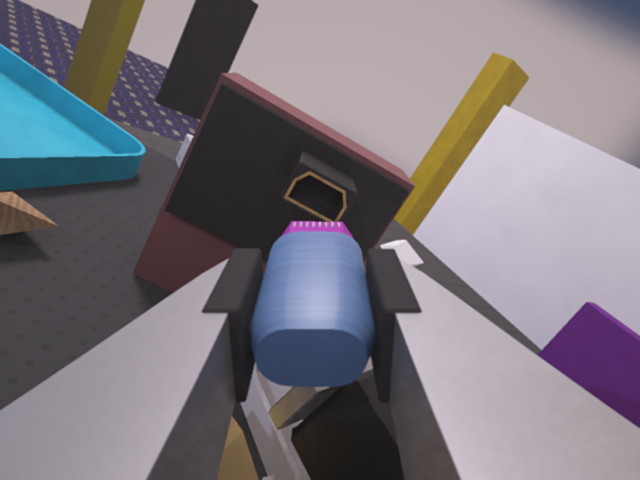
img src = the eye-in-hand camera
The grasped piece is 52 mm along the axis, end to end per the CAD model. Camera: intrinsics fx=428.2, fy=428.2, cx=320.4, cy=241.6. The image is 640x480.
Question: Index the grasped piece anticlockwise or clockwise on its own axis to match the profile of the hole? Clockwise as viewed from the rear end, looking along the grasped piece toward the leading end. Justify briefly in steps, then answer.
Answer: Across its leading end, its midline runs from (281, 239) to (352, 240)
Matched to the hole, that would run from (285, 223) to (347, 255)
So it's rolled about 30° anticlockwise
Final answer: Clockwise
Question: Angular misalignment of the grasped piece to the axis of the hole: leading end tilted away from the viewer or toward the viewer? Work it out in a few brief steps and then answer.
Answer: If it were straight, the grasped piece would be seen about 22° from end-on
It's seen about 24° from end-on
Its rear end leans 24 - 22 = 2° away from the viewer, so its leading end points toward the viewer
Final answer: Toward
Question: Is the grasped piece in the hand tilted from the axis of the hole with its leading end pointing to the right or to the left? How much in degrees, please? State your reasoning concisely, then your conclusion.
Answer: Leading end at (316, 240)
50 mm back along its center line: (311, 350)
If it were straight, that would be at (313, 341)
The difference has a component of 1.4 px to the left
At about 5.39 px/mm, that's 1.4 / 5.39 = 0.3 mm
Its rear end leans asin(0.3 / 50) = 0° that way
Final answer: 0°
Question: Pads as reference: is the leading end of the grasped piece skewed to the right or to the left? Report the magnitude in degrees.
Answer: Right, 1°
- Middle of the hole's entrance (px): (318, 196)
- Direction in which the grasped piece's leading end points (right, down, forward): [0.01, -0.42, 0.91]
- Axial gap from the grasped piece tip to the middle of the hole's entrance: 45.2 mm
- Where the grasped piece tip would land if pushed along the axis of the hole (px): (318, 196)
